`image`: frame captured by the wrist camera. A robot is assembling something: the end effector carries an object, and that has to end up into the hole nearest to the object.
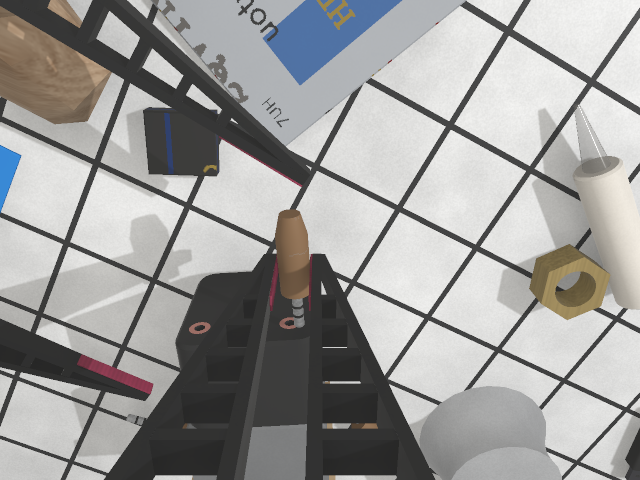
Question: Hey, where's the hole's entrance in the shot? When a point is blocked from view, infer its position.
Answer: [290, 323]

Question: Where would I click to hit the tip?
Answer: [299, 325]

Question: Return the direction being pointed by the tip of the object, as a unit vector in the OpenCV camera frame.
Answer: [0.06, 0.89, 0.46]

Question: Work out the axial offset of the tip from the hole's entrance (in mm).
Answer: 2.1 mm

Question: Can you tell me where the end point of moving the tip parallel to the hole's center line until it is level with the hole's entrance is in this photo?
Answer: [299, 330]

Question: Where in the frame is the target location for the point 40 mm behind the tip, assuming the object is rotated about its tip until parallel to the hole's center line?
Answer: [290, 214]

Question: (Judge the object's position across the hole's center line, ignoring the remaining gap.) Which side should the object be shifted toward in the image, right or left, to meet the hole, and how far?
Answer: Left, 3.2 mm

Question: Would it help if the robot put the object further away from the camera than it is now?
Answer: Yes

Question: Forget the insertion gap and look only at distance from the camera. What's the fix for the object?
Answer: Move it away from the camera.

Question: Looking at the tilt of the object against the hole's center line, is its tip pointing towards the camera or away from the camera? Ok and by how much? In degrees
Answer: away, 4 degrees

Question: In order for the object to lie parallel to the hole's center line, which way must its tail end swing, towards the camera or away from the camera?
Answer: away
